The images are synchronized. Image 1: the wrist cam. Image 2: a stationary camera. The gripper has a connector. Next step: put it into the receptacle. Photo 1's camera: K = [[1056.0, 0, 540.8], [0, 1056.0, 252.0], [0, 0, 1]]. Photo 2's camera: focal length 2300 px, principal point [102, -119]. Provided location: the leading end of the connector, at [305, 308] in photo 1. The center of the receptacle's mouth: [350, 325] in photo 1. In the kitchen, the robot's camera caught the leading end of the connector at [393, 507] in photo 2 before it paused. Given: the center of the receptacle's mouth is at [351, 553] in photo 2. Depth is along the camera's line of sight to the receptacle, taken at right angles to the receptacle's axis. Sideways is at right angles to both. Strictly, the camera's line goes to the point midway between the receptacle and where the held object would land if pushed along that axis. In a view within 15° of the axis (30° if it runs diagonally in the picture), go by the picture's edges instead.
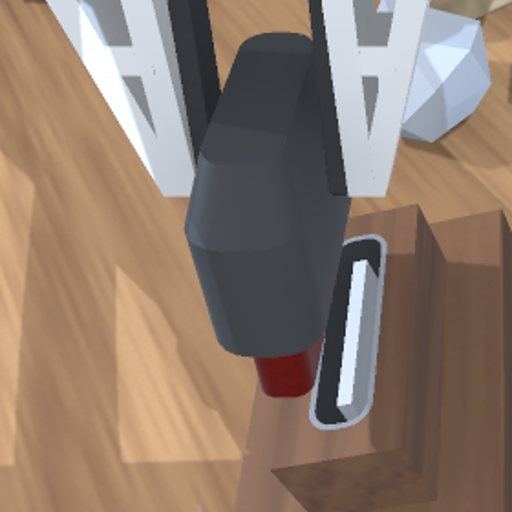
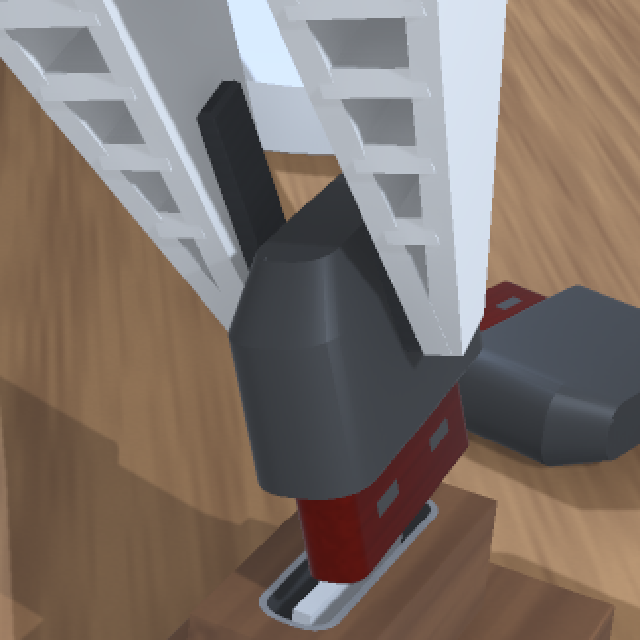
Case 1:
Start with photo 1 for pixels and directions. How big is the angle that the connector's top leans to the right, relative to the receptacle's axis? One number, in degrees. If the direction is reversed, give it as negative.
15.7

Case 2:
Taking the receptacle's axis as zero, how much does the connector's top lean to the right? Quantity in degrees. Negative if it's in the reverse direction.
15.7

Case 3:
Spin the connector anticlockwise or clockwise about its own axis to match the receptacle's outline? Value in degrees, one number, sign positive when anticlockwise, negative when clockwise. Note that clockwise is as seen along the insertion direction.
0.7
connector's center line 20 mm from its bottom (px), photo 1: [279, 182]
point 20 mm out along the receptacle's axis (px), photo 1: [283, 222]
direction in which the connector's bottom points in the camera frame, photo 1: [0.00, 0.74, 0.68]
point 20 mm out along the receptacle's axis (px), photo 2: [373, 372]
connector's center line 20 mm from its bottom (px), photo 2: [358, 322]
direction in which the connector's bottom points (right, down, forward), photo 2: [0.20, 0.96, 0.20]
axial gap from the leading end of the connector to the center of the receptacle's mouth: 6.0 mm
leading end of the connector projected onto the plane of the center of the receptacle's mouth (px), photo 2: [386, 560]
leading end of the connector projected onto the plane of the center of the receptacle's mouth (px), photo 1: [324, 336]
